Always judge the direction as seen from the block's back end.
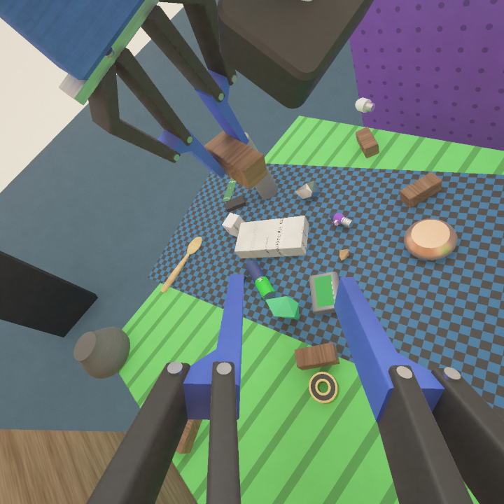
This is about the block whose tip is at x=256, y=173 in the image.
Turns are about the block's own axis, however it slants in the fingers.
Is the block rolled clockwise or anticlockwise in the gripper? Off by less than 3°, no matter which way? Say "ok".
anticlockwise
